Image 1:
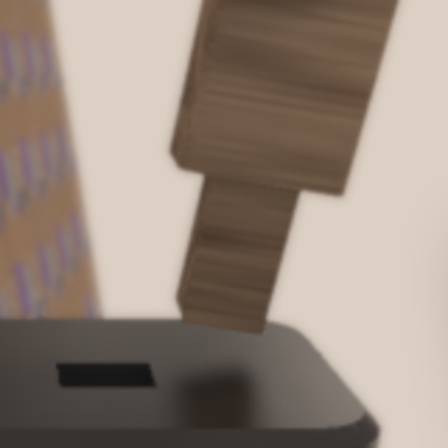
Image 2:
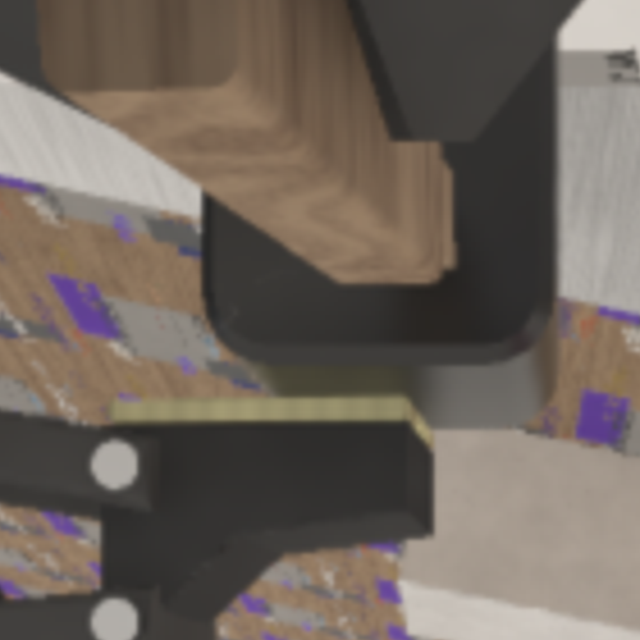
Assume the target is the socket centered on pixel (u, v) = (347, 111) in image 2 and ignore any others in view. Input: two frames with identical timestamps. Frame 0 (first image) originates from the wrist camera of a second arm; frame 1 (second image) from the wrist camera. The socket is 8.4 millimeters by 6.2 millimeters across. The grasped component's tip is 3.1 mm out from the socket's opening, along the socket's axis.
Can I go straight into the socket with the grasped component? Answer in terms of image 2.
Not yet. Swing the grasped component's back end 7.6 degrees to the right and 7.5 degrees further from the camera, pivoting on its tip. Move the grasped component 3.1 mm to the left and 12.7 mm further from the camera. Then push it straight in.
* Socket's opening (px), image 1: (105, 374)
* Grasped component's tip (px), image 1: (217, 318)
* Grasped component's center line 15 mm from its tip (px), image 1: (255, 165)
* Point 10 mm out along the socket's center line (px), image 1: (107, 265)
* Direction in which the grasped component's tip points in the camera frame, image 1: [-0.17, 0.93, 0.34]
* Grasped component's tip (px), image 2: (422, 222)
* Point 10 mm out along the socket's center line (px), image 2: (326, 52)
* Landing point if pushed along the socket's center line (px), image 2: (426, 236)
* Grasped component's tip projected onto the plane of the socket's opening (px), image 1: (215, 348)

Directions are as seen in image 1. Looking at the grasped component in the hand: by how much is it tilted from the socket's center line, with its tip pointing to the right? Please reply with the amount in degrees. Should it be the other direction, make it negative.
-10.1

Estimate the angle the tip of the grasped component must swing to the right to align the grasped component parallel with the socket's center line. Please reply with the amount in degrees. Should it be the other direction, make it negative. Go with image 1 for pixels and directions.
10.1
